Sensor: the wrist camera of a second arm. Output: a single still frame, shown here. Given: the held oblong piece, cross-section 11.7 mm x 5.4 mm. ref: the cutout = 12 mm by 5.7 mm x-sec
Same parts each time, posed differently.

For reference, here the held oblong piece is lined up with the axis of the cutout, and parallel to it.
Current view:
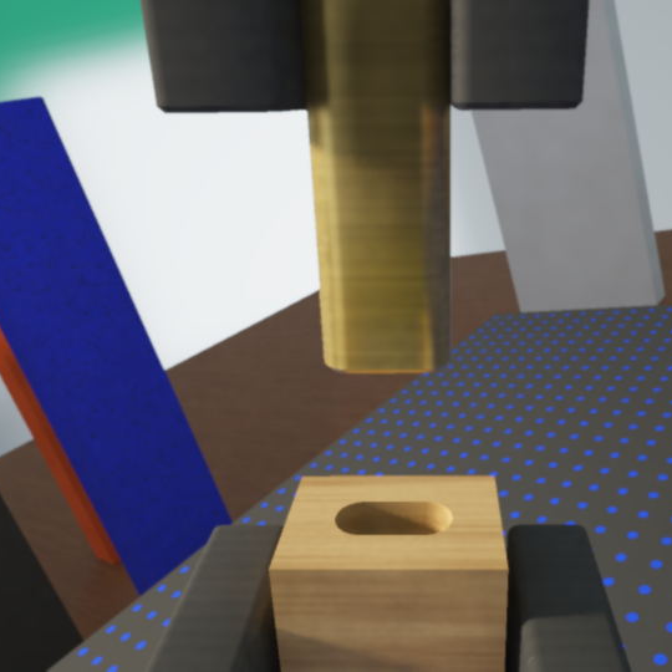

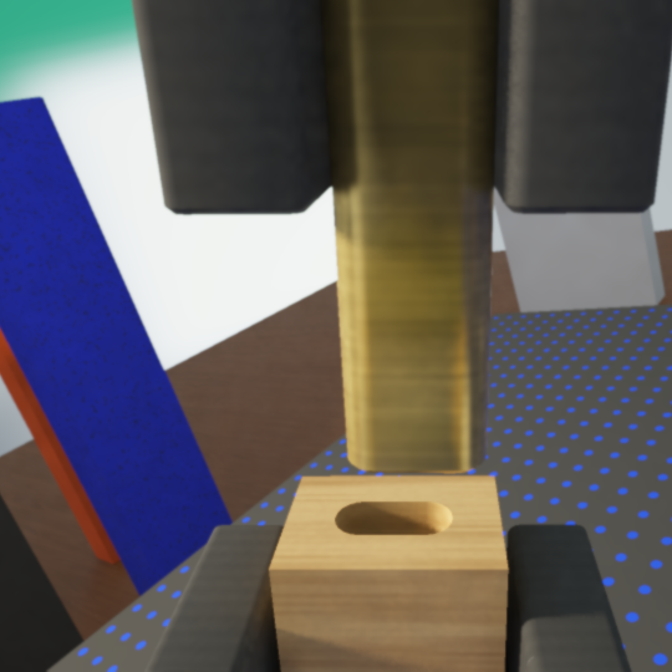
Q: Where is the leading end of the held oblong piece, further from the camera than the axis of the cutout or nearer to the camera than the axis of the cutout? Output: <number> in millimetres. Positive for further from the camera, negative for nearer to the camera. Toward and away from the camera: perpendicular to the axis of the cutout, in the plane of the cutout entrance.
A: -7.9
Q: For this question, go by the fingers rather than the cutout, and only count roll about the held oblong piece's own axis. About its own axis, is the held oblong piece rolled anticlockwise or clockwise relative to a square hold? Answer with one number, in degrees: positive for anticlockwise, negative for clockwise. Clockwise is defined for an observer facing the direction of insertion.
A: 0
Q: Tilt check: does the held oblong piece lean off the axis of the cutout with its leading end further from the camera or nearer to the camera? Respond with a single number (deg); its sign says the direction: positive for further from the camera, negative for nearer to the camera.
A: 1
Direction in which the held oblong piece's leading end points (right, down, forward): [0.01, 0.93, 0.36]
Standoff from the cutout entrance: 11.5 mm
